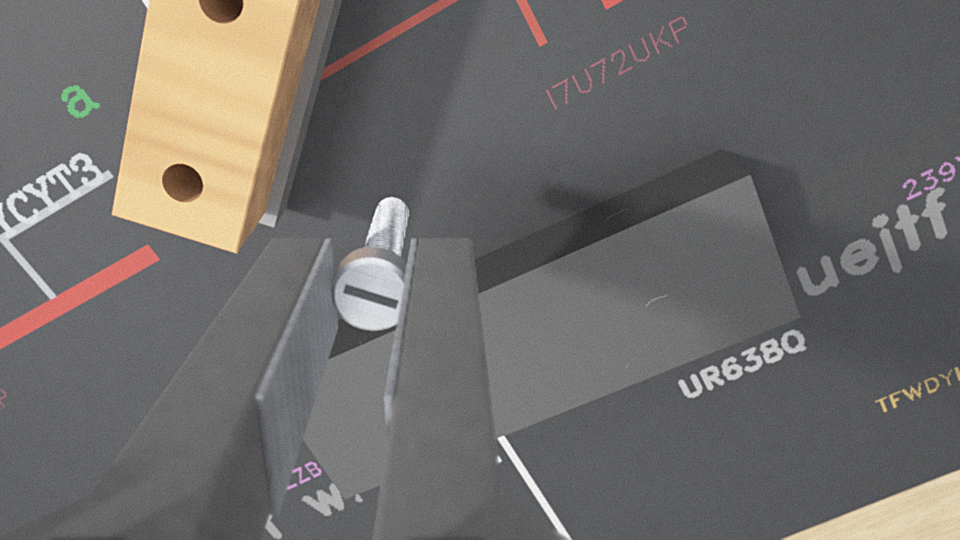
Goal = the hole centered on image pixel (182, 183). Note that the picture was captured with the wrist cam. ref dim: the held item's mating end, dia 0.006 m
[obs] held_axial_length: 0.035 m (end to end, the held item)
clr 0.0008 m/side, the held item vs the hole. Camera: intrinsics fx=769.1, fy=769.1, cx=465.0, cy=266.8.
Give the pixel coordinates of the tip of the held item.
[392, 212]
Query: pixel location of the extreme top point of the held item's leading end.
[392, 196]
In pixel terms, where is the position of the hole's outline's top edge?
[179, 163]
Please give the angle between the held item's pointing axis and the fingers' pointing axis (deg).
0°
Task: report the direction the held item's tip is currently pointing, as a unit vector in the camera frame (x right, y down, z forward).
[0.00, -0.41, 0.91]
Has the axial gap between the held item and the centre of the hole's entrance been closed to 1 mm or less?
No
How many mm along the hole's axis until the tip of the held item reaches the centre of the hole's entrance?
3.1 mm
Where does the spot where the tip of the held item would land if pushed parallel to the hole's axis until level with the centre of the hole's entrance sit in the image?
[394, 206]
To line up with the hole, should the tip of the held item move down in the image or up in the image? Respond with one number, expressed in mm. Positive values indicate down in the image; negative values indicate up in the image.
-4.5
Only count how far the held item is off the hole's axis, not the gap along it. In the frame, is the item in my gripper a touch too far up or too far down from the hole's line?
down
